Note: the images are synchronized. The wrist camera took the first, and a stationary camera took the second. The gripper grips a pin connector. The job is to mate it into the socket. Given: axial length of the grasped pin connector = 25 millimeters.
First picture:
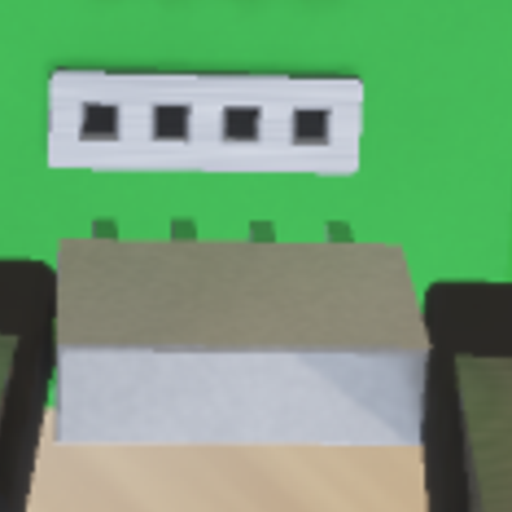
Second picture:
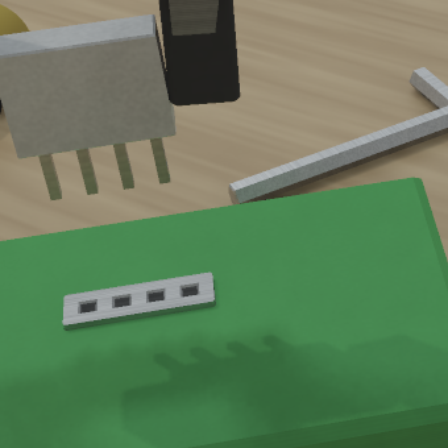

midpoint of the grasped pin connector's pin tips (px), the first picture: (221, 230)
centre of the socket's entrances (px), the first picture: (206, 123)
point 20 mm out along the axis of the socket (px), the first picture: (219, 233)
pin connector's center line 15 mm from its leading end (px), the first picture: (234, 327)
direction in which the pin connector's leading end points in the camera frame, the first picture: [-0.12, -0.25, 0.96]
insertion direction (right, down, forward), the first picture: [-0.12, -0.26, 0.96]
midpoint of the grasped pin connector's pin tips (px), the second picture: (111, 188)
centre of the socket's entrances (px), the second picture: (138, 298)
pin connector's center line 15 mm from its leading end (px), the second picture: (88, 97)
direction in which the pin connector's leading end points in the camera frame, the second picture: [0.07, 0.79, 0.61]
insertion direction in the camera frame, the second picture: [0.07, 0.79, 0.60]
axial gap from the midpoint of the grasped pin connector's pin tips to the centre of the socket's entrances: 20.3 mm
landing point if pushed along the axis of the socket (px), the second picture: (138, 299)
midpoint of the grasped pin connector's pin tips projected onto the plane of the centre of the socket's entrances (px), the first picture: (207, 119)
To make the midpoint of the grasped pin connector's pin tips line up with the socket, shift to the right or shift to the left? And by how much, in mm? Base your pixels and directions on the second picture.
0.1 mm right
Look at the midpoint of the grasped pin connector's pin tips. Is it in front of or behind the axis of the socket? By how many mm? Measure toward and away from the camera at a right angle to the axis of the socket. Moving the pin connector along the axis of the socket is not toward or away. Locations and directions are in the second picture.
0.3 mm in front
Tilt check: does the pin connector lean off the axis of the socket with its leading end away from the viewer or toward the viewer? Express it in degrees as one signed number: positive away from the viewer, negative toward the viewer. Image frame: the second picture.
0
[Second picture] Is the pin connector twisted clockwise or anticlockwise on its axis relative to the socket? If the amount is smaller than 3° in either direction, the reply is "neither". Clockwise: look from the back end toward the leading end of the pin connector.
neither
